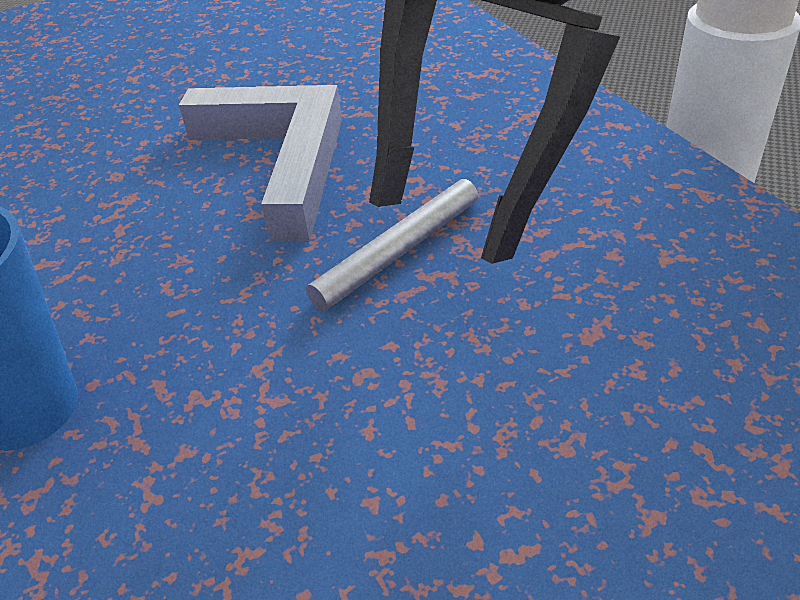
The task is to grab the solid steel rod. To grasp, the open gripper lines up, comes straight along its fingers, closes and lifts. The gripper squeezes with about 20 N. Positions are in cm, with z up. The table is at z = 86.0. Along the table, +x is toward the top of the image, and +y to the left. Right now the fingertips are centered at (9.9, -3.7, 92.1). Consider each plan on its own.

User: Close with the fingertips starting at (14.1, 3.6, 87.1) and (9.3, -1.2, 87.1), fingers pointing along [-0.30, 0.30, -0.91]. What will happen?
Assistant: It's held firmly, and lifts cleanly.

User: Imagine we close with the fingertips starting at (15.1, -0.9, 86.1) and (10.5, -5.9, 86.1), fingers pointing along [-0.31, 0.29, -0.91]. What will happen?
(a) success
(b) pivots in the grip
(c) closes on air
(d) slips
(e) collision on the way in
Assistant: e

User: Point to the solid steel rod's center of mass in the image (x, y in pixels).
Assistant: (397, 240)
